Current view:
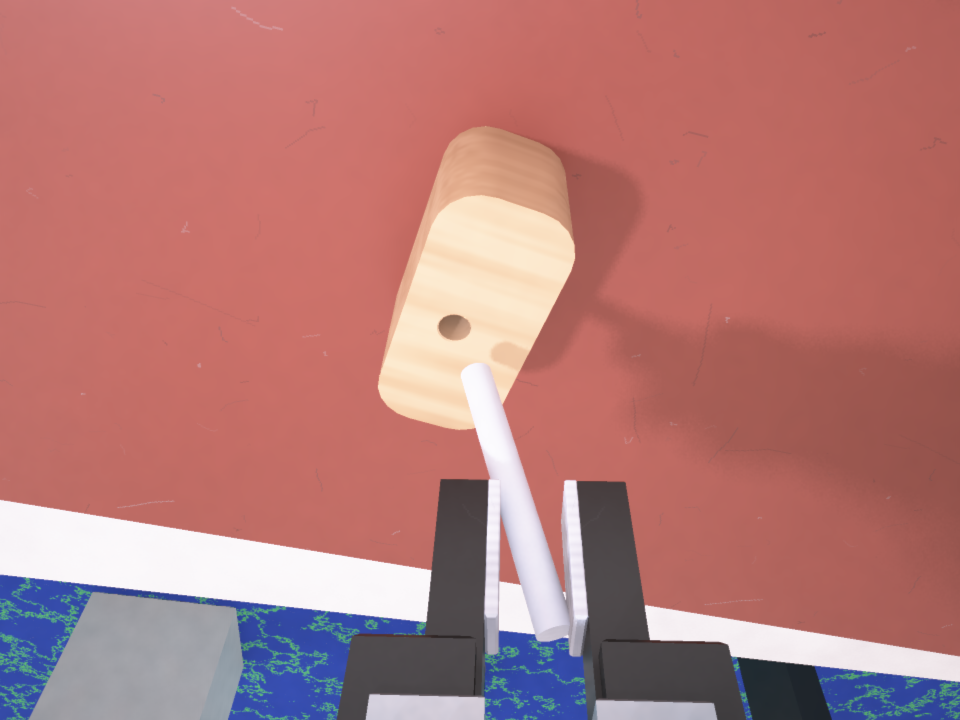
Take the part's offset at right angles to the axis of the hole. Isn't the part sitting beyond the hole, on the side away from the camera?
Yes
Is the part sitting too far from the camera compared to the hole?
Yes
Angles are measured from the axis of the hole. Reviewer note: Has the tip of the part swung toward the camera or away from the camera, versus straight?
The tip has swung 8° toward the camera.
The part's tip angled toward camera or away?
toward
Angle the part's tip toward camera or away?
away
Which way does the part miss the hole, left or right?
right
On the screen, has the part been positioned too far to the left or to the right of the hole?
It has been positioned too far to the right.
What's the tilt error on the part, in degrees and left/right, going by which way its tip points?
16° left
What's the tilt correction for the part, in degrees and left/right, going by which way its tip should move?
16° right
